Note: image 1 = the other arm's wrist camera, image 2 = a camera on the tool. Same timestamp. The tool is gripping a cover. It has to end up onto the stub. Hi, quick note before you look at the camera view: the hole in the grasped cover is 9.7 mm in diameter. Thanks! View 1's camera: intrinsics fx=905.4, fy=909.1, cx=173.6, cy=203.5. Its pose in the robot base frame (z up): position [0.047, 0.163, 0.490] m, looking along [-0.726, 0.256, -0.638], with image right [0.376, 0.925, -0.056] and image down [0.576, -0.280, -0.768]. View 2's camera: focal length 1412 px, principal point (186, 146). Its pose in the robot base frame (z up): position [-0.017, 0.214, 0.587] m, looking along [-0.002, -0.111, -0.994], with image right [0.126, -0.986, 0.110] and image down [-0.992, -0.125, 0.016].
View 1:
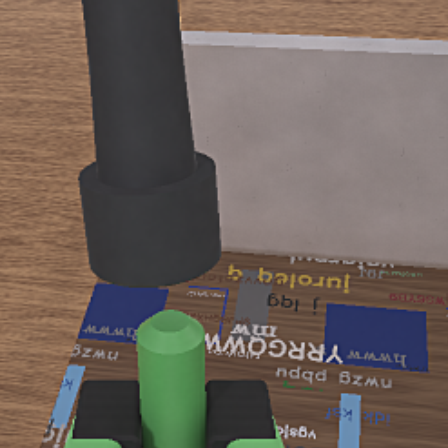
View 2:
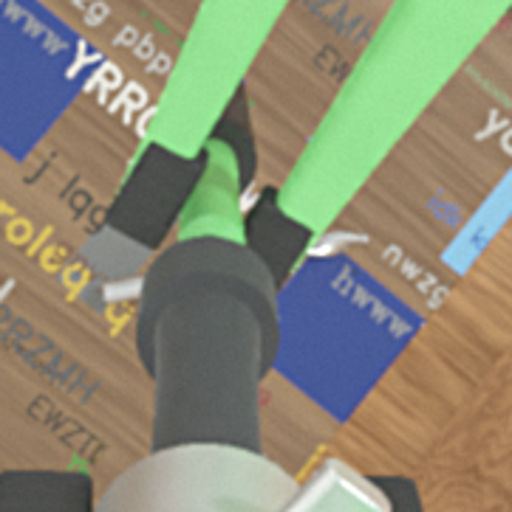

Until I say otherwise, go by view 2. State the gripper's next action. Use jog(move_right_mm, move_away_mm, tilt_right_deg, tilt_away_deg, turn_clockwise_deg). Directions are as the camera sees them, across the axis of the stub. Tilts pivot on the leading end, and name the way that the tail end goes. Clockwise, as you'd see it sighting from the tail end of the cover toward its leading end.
jog(0.4, -4.2, 0, -7, 0)
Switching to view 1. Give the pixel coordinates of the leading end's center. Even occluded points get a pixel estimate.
(155, 258)
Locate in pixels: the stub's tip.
(170, 321)
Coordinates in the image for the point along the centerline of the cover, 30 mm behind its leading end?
(132, 28)
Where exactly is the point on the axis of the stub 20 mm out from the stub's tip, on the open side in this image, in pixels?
(165, 183)
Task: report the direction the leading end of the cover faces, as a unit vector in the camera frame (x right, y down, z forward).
[0.08, 0.93, 0.37]
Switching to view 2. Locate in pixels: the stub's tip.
(211, 251)
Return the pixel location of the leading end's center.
(208, 297)
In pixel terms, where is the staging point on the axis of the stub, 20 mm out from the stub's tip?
(211, 293)
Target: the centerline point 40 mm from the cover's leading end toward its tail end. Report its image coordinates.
(206, 455)
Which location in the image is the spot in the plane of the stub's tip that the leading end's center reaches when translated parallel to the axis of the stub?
(208, 281)
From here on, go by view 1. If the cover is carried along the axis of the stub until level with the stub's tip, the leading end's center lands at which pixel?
(157, 304)
